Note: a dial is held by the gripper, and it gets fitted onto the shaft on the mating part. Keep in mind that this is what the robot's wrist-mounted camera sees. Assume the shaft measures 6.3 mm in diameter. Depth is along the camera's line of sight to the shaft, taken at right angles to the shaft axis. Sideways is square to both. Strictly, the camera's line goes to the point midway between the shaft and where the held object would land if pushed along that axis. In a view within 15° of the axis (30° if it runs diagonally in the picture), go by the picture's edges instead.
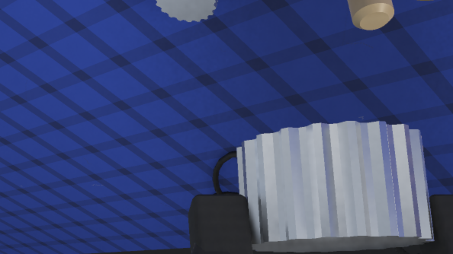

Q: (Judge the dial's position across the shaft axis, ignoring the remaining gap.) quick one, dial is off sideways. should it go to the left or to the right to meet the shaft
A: to the right
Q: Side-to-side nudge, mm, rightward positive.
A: 10.6 mm
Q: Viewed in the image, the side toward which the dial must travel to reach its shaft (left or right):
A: Right
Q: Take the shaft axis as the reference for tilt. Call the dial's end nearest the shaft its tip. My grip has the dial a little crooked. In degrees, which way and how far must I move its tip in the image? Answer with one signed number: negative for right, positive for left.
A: 6°
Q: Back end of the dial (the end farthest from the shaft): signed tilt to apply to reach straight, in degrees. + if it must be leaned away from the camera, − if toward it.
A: -15°
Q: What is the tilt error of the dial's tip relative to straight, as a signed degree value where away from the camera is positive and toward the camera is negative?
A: -15°
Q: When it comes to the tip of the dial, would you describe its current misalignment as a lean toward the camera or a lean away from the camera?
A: Toward
